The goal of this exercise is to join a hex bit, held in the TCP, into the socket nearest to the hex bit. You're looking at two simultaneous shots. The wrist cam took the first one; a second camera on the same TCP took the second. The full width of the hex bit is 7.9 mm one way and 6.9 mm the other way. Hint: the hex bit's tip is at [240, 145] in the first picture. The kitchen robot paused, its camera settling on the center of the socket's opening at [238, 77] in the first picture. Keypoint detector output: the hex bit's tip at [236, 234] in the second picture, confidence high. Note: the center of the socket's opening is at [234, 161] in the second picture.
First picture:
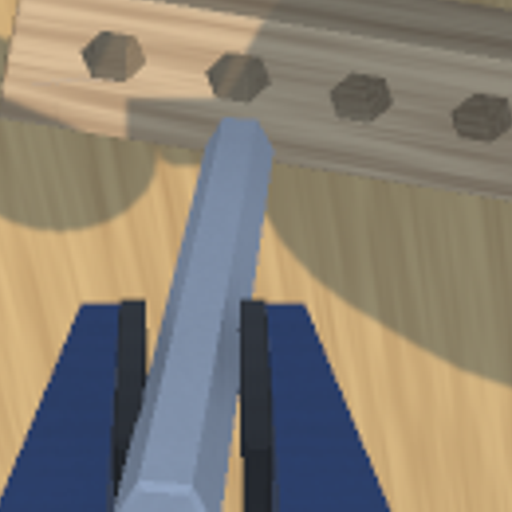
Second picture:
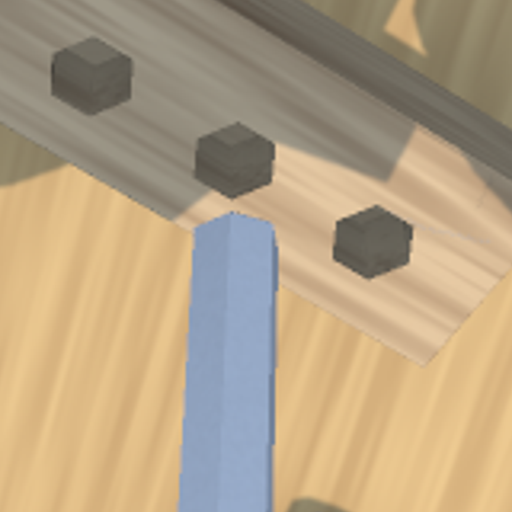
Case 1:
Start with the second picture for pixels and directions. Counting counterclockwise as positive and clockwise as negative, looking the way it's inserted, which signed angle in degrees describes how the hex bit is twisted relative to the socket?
12°

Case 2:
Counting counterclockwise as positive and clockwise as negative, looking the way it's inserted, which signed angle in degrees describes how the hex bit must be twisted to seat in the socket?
-12°

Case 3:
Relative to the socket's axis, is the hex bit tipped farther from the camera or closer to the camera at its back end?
Farther

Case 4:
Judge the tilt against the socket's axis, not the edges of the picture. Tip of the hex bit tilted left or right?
Right

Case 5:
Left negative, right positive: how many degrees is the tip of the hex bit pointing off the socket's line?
2°
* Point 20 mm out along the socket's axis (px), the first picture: [242, 194]
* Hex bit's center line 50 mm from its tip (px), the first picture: [196, 365]
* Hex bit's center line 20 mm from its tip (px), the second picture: [228, 444]
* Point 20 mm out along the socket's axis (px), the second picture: [235, 290]
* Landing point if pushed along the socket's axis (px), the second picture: [235, 160]
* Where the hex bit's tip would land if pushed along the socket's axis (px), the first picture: [237, 78]

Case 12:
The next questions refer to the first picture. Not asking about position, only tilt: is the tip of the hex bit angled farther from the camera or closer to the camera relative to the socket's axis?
Farther

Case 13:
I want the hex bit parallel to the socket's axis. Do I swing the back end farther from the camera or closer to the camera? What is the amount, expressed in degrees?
Farther, 21°
